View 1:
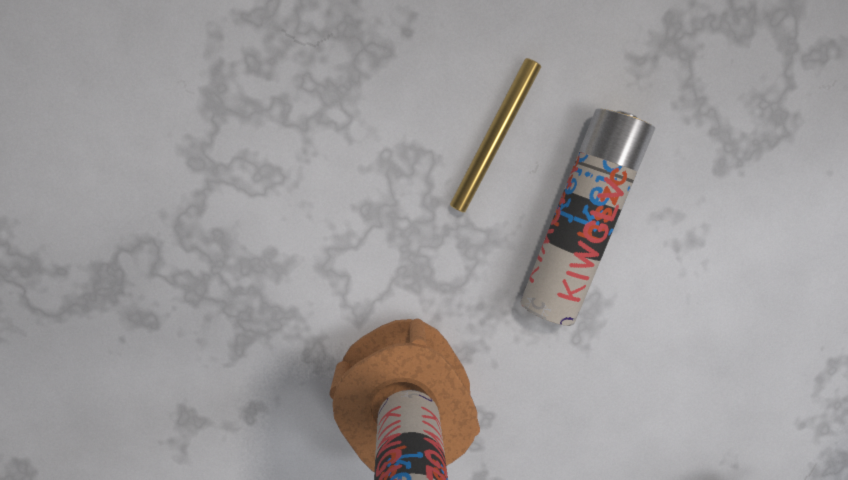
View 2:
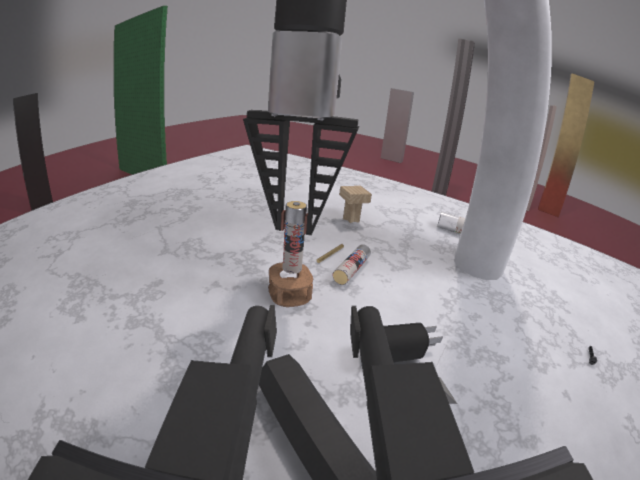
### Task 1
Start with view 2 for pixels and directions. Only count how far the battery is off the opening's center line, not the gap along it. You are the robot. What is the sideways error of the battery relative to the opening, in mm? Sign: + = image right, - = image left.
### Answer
+2.2 mm
